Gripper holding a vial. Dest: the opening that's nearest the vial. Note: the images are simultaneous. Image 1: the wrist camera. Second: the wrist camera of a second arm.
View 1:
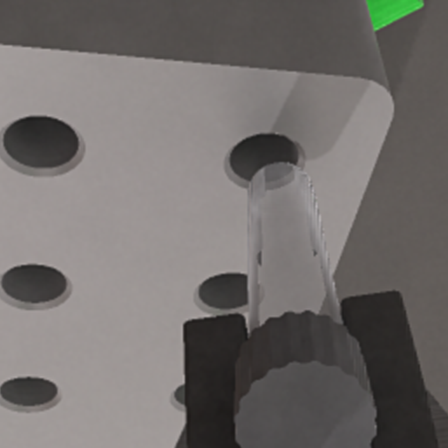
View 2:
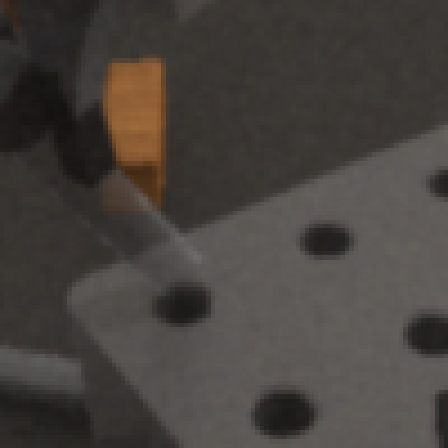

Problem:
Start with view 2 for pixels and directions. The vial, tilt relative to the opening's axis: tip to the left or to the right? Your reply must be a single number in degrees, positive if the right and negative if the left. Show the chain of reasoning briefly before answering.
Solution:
Tip at x=178, y=273
50 mm back along its center line: x=67, y=164
If it were straight, that would be at x=160, y=69
The difference has a component of 97.6 px to the left
At about 5.51 px/mm, that's 97.6 / 5.51 = 17.7 mm
Its back end leans asin(17.7 / 50) = 21° that way, so its tip points to the right
Answer: 21
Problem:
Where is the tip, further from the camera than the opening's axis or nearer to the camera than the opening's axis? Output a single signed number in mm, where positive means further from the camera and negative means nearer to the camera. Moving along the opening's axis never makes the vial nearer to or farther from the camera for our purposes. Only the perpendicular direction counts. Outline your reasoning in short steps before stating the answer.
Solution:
View 2: tip at x=178, y=273, opening at x=182, y=302
View 1: tip at x=281, y=193, opening at x=264, y=162
Let g be the gap along the axis, d the offset away from view 2's camera, and s the offset to the right in view 2
s ≈ -0.3 mm
In view 2 it looks 6.4 mm out along the axis: 0.74 g + 0.67 d = 6.4
In view 1 it looks 2.1 mm across the axis (right is positive): 0.73 d - 0.69 s = 2.1
Solving: g = 6.3 mm, d = 2.6 mm
Answer: 2.6
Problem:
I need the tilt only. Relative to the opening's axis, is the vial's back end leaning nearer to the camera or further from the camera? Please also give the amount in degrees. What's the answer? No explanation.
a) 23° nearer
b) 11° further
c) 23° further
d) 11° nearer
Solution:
a
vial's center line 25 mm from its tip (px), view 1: x=286, y=242
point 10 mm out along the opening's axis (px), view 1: x=270, y=204
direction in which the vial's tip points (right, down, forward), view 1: [-0.06, -0.31, 0.95]
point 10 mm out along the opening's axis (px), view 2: x=179, y=267
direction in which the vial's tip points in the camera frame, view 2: [0.29, 0.35, 0.89]
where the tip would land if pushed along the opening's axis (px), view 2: x=180, y=295
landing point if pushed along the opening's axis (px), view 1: x=277, y=167
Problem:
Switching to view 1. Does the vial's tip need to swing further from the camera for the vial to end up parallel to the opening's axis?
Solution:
no
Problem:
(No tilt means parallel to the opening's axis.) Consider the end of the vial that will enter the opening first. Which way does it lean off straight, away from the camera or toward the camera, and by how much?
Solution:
Away from the camera, 30°
